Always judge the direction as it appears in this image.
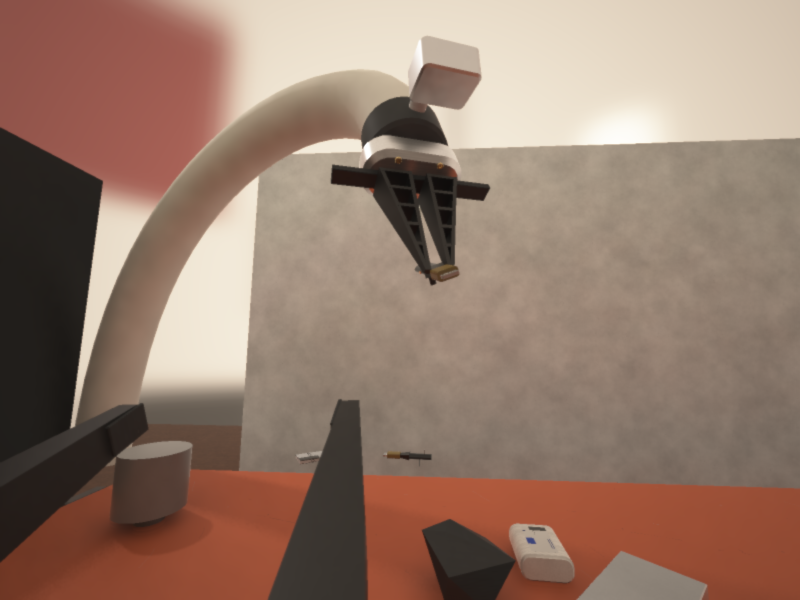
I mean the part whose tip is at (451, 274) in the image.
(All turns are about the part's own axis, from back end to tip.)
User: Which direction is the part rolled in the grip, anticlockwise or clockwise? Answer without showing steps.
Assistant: Anticlockwise
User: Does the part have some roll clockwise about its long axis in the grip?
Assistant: No
